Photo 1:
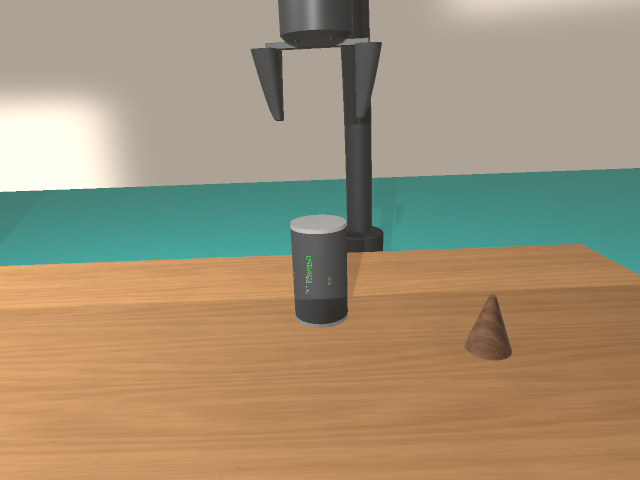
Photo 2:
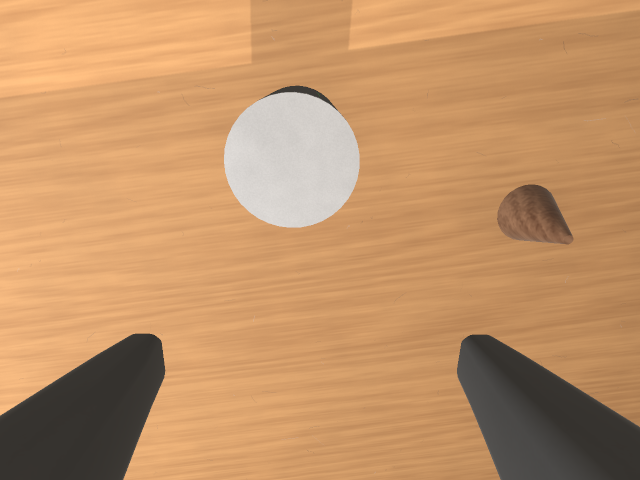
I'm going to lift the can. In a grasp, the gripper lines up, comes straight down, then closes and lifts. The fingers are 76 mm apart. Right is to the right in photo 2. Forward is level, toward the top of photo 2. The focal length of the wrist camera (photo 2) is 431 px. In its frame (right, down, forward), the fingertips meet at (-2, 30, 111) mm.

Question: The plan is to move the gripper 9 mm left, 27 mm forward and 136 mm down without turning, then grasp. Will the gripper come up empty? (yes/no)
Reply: no

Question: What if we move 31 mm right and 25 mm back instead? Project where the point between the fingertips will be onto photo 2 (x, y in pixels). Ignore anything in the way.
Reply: (422, 430)

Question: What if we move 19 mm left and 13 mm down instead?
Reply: (246, 329)

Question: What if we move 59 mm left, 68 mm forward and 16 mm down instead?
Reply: (54, 71)

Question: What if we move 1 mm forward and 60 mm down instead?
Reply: (310, 259)

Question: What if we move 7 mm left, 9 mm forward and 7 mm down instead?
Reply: (285, 312)

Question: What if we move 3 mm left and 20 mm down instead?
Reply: (301, 316)

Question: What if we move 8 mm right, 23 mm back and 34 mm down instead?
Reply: (336, 350)

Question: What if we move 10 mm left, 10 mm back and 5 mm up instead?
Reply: (274, 403)
